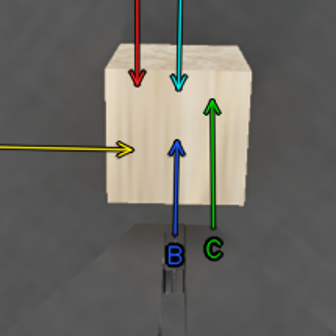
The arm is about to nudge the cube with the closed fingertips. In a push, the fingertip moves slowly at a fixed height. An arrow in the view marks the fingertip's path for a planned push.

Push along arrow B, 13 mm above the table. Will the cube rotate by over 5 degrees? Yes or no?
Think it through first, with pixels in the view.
The push goes from (175, 234) to (177, 141).
In the view, it goes mostly up.
The center of mass is at (177, 118).
The push's line passes through the center of mass.
Pushing up, through the center of mass, slides it with almost no turn.
Answer: No
